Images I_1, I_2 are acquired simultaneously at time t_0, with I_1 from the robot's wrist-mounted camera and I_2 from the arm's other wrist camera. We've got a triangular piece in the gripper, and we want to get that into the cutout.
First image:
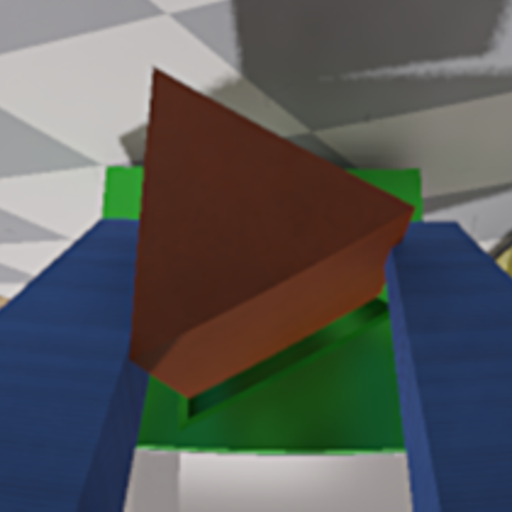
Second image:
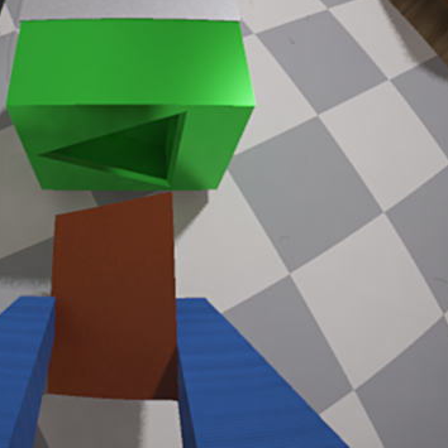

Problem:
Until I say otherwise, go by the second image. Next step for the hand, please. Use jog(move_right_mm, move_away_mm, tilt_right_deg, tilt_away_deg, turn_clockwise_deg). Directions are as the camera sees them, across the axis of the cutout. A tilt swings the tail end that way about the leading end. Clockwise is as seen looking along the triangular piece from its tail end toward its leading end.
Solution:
jog(0.2, 1.1, 0, 0, 0)
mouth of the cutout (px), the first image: x=259, y=306
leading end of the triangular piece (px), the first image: x=255, y=294
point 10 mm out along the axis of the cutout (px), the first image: x=254, y=290
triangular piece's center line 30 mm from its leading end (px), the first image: x=233, y=217
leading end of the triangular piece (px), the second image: x=129, y=215
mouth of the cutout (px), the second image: x=130, y=155
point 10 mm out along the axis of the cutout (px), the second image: x=130, y=202
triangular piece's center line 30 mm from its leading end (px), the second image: x=129, y=381
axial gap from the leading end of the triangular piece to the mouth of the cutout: 13.1 mm
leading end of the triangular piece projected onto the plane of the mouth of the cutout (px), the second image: x=128, y=152
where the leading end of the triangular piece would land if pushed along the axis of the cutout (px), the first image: x=260, y=314
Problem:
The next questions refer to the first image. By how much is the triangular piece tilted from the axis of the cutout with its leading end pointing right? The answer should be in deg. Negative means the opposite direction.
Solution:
0
